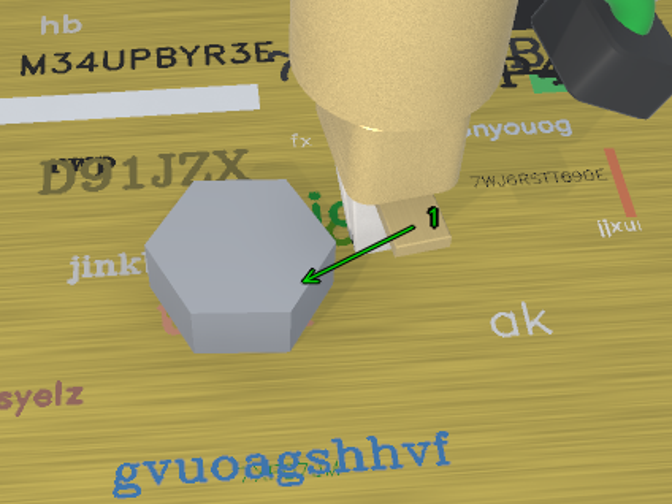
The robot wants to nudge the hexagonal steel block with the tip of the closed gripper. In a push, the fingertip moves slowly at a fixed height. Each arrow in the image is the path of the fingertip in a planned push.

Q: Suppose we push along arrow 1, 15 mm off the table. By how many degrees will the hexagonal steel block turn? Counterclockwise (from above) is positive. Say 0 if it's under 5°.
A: -18
